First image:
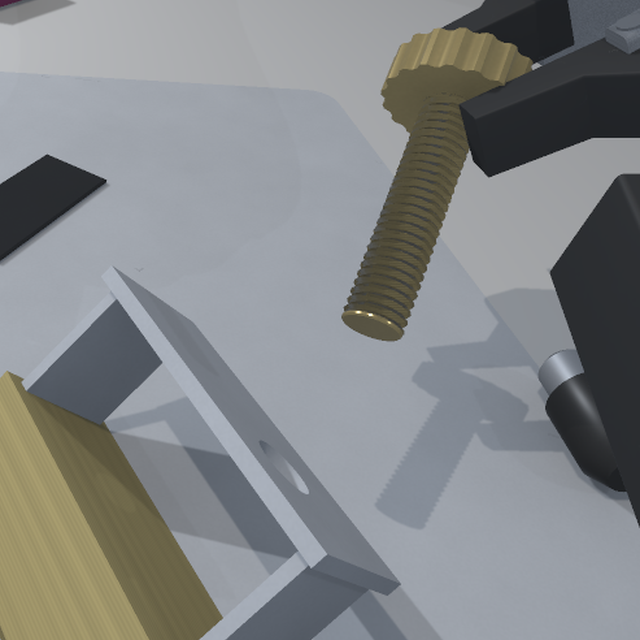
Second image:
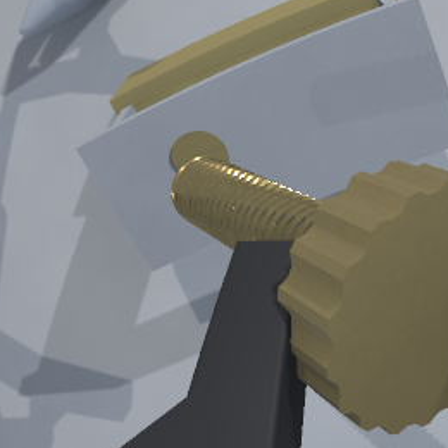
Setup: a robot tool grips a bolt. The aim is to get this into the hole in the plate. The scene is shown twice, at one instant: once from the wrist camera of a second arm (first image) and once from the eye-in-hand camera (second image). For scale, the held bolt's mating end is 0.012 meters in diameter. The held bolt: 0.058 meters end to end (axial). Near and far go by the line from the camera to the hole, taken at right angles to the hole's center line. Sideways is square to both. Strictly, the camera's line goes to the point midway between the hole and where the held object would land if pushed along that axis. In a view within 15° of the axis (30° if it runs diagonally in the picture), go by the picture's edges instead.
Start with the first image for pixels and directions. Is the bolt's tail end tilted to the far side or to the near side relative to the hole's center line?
Far side
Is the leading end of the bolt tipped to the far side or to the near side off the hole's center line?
Near side
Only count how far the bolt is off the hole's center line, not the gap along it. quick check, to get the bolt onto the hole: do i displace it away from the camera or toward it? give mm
away from the camera, 1 mm
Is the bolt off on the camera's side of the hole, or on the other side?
the camera's side
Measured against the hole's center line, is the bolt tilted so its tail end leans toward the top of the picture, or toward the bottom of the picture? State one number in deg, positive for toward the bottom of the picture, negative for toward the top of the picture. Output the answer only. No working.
-25
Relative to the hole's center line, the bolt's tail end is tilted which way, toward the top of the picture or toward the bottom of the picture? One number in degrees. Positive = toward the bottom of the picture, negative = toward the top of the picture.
-25
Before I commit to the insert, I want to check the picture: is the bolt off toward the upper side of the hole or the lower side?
It's off toward the upper side in the picture.
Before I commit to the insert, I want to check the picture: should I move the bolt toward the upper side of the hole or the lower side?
Move it toward the lower side in the picture.
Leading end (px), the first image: (370, 328)
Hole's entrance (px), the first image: (283, 466)
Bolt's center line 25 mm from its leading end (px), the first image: (413, 213)
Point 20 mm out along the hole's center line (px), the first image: (360, 395)
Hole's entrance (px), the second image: (198, 159)
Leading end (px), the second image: (200, 188)
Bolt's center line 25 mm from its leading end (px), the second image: (274, 226)
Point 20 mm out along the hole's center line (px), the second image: (188, 199)
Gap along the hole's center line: 30 mm
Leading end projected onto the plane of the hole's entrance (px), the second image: (214, 129)
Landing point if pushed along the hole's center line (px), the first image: (254, 437)
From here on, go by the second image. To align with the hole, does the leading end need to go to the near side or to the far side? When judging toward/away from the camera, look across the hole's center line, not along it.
Far side
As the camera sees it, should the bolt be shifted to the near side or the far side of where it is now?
the far side
